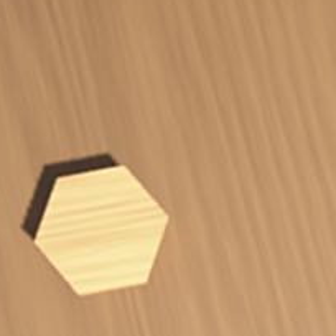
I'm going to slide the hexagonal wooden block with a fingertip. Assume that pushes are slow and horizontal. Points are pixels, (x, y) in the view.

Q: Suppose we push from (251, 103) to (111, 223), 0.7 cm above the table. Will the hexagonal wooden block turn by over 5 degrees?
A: No
